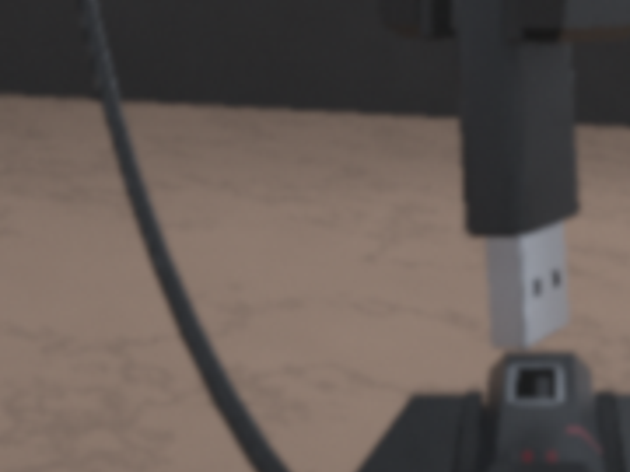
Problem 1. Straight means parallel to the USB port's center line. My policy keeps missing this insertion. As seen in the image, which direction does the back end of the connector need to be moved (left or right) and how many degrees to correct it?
Right, 4 degrees
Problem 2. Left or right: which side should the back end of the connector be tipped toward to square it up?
Right
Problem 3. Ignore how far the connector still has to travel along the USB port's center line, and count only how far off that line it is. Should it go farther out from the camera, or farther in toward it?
Farther out from the camera, 4.0 mm.
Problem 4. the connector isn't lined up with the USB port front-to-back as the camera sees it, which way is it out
forward, toward the camera
